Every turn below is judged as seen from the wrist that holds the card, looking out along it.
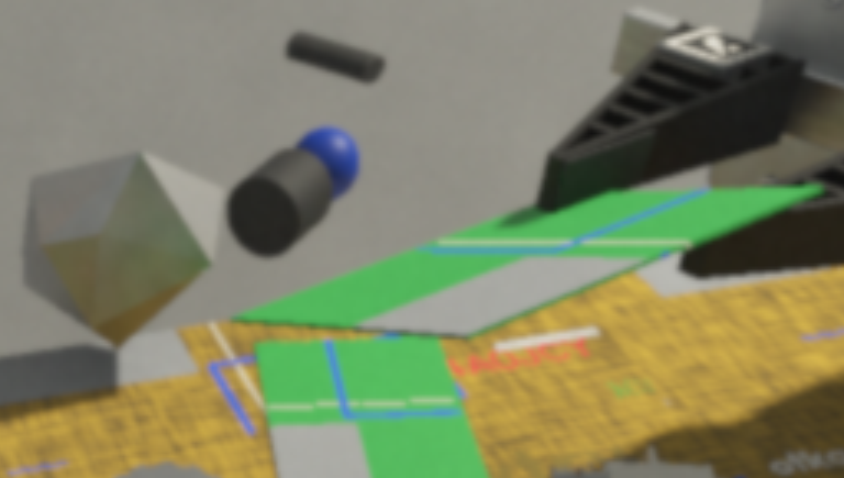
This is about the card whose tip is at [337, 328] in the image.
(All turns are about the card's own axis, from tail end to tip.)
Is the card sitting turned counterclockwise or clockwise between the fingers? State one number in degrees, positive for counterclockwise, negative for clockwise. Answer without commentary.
-19.9
